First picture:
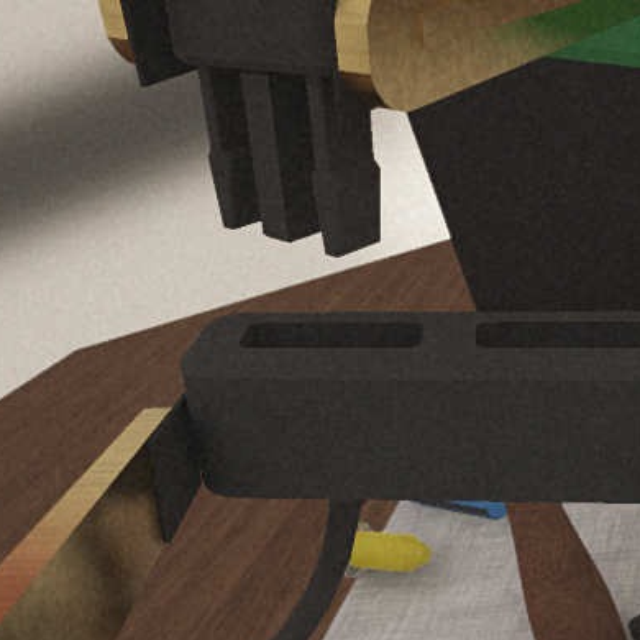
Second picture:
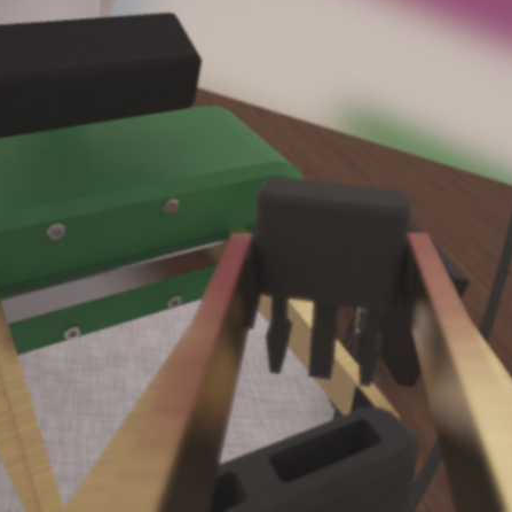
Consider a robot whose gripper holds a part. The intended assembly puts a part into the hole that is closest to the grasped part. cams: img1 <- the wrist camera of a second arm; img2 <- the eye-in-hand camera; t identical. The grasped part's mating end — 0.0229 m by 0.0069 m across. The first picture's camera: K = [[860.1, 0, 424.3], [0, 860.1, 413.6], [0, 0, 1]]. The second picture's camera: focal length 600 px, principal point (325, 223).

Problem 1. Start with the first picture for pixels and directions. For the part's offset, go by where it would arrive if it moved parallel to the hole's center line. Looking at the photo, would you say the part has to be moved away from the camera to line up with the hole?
Yes
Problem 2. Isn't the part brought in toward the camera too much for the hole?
Yes
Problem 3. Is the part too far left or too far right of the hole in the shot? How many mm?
Left, 3 mm
